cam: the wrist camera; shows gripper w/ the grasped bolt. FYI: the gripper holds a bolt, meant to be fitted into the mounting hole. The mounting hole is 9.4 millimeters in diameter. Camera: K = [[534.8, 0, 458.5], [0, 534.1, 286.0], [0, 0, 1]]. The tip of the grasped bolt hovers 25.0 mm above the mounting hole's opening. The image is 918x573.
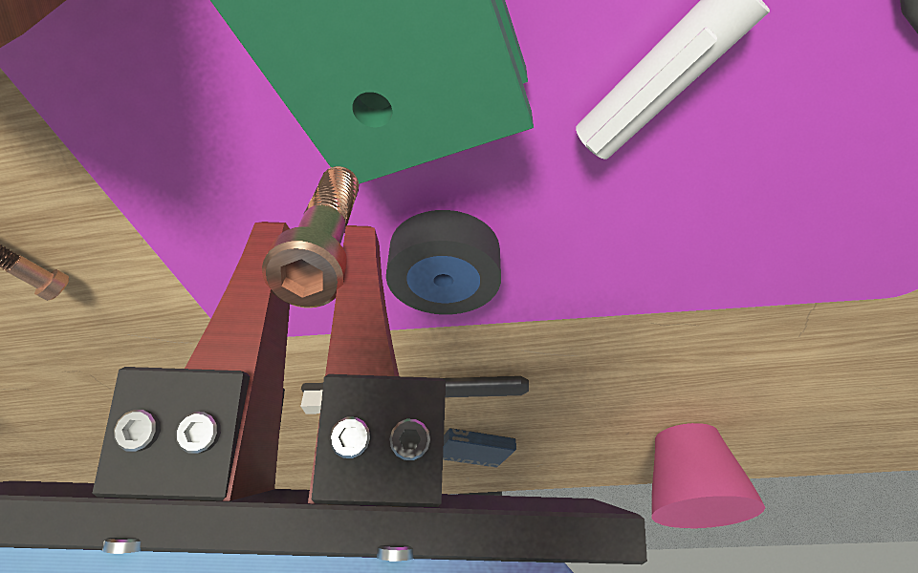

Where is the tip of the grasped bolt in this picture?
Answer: [340, 183]

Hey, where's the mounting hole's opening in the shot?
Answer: [372, 110]

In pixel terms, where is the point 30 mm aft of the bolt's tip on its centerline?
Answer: [310, 258]

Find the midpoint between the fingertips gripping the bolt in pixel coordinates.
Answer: [319, 230]

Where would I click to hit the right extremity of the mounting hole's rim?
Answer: [391, 115]

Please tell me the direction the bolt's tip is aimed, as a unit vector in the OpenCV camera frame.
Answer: [-0.02, -0.57, 0.82]

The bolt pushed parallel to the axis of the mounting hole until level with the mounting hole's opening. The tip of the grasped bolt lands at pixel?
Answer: [356, 115]

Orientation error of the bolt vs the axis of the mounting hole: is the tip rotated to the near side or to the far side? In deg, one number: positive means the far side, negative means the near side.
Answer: +16

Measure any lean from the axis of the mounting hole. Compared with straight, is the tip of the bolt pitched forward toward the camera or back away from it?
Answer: The tip is pitched back away from the camera.

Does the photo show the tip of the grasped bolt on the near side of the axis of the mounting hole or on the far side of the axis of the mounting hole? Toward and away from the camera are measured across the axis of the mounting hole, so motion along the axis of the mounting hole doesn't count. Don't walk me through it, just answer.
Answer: Far side

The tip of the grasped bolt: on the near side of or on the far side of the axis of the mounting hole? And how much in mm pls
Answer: Far side, 2.6 mm

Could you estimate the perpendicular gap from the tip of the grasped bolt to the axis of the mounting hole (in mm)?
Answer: 4.2 mm
